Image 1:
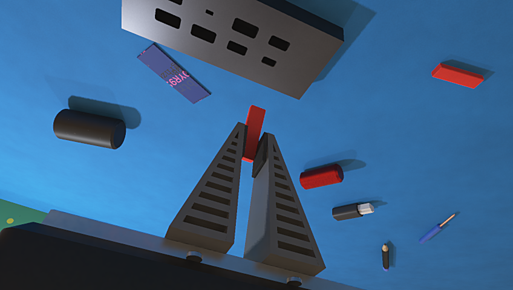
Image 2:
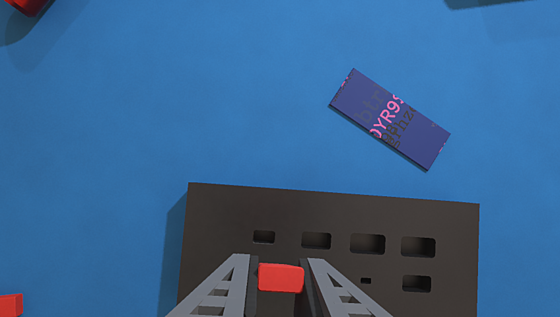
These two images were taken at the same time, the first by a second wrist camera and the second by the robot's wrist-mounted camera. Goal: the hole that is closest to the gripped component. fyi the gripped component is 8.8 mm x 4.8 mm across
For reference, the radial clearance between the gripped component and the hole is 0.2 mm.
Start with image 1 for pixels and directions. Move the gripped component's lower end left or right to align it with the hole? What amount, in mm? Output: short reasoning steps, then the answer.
Tip at (257, 108), hole at (268, 61)
Gap along the axis ≈ 45.2 mm
Pushed straight in, it lands at (267, 58)
Its miss has a component of 2.3 px left
Scale that way ≈ 1.53 px/mm
Offset = 2.3 / 1.53 = 1.5 mm
=> right, 1.5 mm

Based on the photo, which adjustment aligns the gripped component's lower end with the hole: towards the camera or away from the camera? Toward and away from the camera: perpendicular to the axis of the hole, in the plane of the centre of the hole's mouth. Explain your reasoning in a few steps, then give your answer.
Tip at (257, 108), hole at (268, 61)
Gap along the axis ≈ 45.2 mm
Pushed straight in, it lands at (267, 58)
Its miss has a component of 3.2 px towards the camera
Scale that way ≈ 1.26 px/mm
Offset = 3.2 / 1.26 = 2.5 mm
=> away

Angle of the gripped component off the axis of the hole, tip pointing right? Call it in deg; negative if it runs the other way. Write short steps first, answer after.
Tip at (257, 108)
30 mm back along its center line: (245, 157)
If it were straight, that would be at (249, 152)
The difference has a component of 3.2 px left
At about 1.97 px/mm, that's 3.2 / 1.97 = 1.6 mm
Its back end leans asin(1.6 / 30) = 3° that way, so its tip points right
=> 3

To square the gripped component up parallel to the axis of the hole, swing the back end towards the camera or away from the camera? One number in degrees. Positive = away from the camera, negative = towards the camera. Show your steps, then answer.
If it were straight, the gripped component would be seen about 47° from end-on
It's seen about 60° from end-on
Its back end leans 60 - 47 = 13° away from the camera, so its tip points towards the camera
=> -13
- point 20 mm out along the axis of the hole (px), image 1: (265, 82)
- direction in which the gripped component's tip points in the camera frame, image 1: [0.21, -0.89, 0.39]
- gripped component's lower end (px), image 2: (272, 272)
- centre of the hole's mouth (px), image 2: (264, 237)
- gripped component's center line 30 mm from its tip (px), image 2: (280, 278)
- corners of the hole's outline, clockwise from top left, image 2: (253, 230), (275, 231), (274, 243), (252, 242)
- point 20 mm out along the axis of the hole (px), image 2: (264, 246)
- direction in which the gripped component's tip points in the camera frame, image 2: [-0.07, 0.30, 0.95]
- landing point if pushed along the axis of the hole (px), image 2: (268, 242)
